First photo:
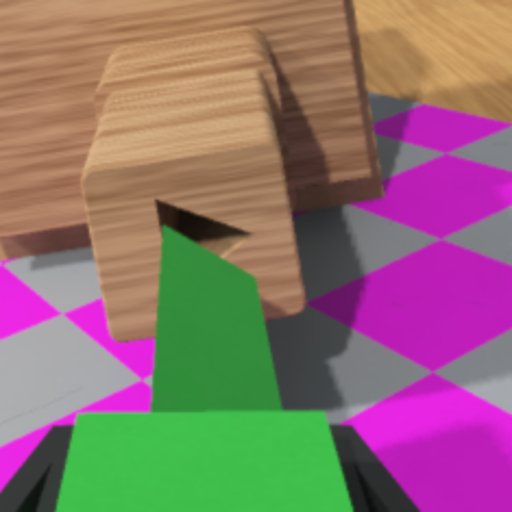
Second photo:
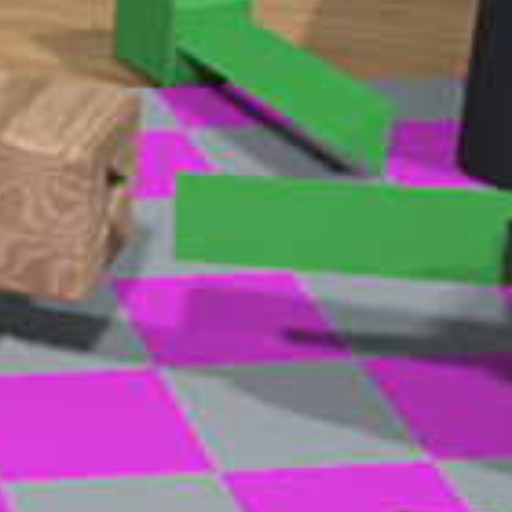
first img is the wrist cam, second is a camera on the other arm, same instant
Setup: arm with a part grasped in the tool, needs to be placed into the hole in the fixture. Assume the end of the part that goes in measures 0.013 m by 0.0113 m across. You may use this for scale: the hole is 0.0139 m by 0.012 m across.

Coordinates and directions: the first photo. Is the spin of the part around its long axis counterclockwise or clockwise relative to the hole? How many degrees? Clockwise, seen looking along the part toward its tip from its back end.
10° clockwise

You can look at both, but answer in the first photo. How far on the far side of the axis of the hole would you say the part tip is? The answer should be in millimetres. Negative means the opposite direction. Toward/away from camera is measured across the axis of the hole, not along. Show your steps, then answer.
The first photo: tip at (193, 277), hole at (193, 243)
The second photo: tip at (179, 210), hole at (111, 198)
Let g be the gap along the axis, d the offset away from the first photo's camera, and s the offset to the right in the first photo
s ≈ 0.1 mm
In the first photo it looks 3.9 mm out along the axis: 0.39 g + 0.92 d = 3.9
In the second photo it looks 9.8 mm out along the axis: 0.97 g + 0.05 d + 0.22 s = 9.8
Solving: g = 10.1 mm, d = 0.0 mm
Answer: 0.0

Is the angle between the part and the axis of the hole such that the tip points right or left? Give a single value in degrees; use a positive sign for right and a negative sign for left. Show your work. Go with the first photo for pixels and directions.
Tip at (193, 277)
30 mm back along its center line: (196, 385)
If it were straight, that would be at (191, 417)
The difference has a component of 5.0 px right
At about 10.68 px/mm, that's 5.0 / 10.68 = 0.5 mm
Its back end leans asin(0.5 / 30) = 1° that way, so its tip points left
Answer: -1

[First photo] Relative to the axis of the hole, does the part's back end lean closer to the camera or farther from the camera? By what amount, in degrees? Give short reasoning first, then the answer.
If it were straight, the part would be seen about 25° from end-on
It's seen about 19° from end-on
Its back end leans 25 - 19 = 6° closer to the camera, so its tip points farther from the camera
Answer: 6° closer
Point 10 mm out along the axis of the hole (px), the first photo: (193, 277)
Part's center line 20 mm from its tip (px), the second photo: (321, 220)
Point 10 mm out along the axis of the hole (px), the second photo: (178, 210)
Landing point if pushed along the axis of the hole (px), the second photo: (111, 198)
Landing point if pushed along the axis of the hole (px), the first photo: (194, 243)
